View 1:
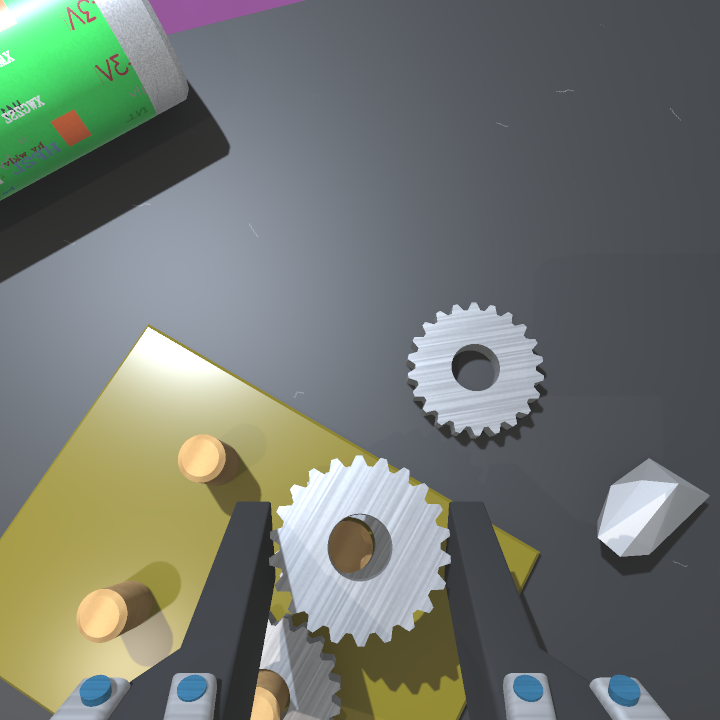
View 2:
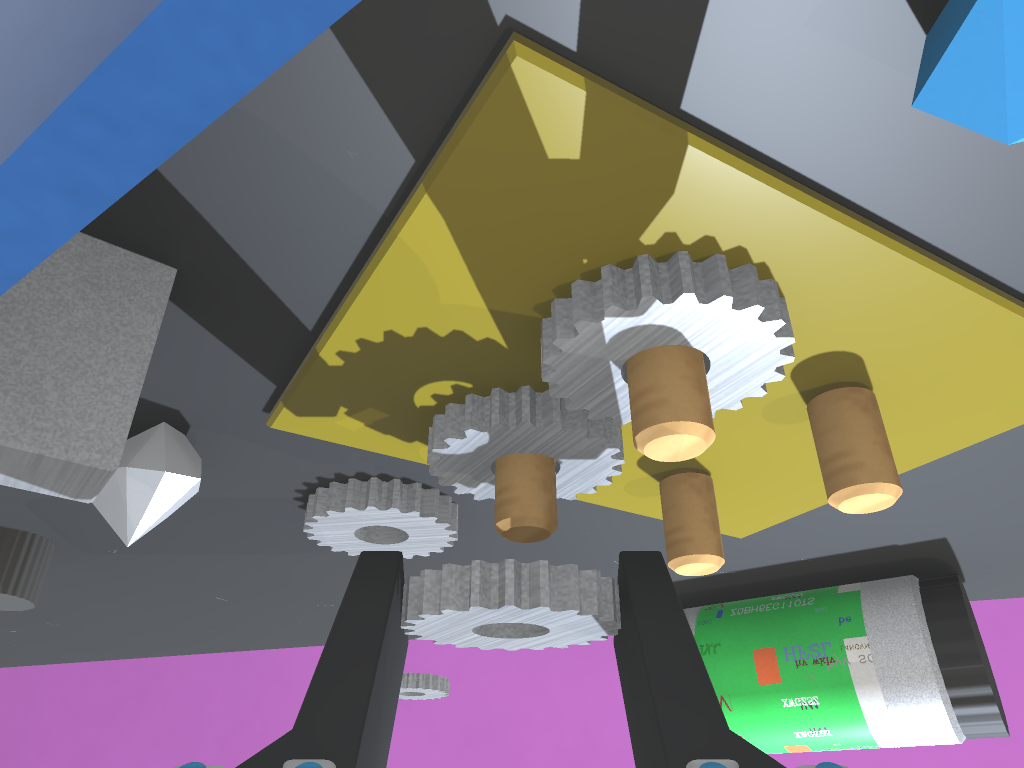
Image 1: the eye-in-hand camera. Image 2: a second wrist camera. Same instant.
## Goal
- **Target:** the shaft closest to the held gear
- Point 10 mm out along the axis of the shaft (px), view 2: (526,582)

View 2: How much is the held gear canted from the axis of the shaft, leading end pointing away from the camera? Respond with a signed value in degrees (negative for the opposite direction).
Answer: -2

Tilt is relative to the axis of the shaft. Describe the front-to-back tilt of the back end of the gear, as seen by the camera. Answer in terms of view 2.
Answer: Leaning away from the camera
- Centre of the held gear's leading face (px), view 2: (511,589)
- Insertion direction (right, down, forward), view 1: [0.00, 0.24, 0.97]
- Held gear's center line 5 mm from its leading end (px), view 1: (359,546)
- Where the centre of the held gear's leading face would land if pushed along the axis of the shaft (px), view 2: (511,536)
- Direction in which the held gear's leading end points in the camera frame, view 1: [-0.01, 0.27, 0.96]
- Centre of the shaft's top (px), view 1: (348,547)
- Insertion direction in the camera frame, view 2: [0.00, -0.85, 0.52]
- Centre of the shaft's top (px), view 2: (525,534)

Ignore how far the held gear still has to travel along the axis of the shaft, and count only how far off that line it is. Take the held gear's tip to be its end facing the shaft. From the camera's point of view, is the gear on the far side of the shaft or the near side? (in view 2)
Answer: The far side
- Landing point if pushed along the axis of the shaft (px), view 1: (359,544)
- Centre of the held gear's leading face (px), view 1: (359,546)
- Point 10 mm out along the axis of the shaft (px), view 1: (347,549)
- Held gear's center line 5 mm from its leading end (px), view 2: (511,614)
